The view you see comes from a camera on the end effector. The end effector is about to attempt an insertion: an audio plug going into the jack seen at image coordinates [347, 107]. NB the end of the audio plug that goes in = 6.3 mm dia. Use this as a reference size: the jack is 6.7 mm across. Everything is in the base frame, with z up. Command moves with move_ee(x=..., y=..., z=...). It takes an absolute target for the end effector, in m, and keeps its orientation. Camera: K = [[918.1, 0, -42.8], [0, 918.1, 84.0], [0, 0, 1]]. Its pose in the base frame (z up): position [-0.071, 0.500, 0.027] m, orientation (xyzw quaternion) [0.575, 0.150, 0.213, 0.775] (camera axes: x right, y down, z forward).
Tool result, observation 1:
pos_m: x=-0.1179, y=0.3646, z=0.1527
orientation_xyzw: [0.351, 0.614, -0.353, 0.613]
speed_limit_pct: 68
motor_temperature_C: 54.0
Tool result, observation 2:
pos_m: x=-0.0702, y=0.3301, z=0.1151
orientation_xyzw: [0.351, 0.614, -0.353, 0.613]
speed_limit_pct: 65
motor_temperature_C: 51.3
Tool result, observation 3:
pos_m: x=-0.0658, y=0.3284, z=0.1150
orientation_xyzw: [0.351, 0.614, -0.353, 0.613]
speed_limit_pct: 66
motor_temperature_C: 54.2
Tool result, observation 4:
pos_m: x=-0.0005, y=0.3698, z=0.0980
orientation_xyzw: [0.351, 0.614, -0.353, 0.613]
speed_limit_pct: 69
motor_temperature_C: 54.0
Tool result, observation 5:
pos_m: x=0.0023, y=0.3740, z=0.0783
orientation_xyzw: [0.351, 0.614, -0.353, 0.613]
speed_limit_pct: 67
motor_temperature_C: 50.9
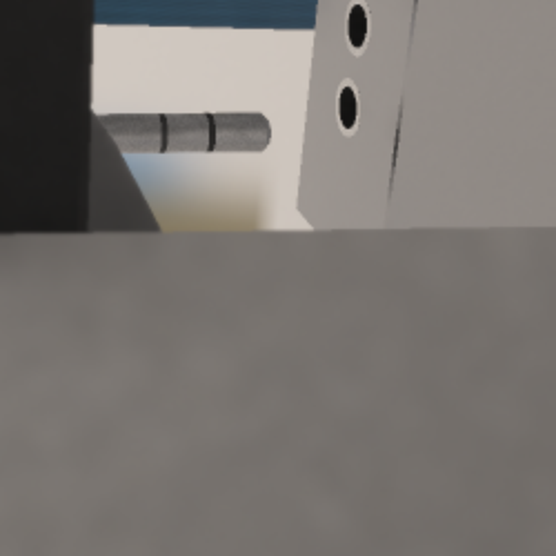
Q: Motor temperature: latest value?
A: 50.9 C
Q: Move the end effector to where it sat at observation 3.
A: move_ee(x=-0.0658, y=0.3284, z=0.1150)
